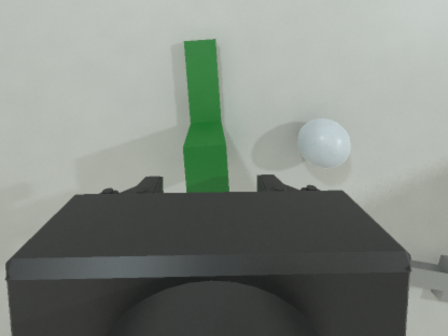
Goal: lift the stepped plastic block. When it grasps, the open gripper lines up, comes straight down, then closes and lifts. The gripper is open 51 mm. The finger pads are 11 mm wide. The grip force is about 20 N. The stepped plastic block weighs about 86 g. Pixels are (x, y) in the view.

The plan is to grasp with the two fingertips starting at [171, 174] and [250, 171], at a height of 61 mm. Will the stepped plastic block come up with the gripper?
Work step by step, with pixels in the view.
Way in: clear.
The fingers overlap it by 8 mm from their tips.
Width at the pads: 26 mm
Once gripped, the pads press on it head-on.
Weight: about 86 g
Center of mass: [206, 143], 9 mm horizontally from the middle of where it's gripped
The pads can hold that.
Answer: Yes.
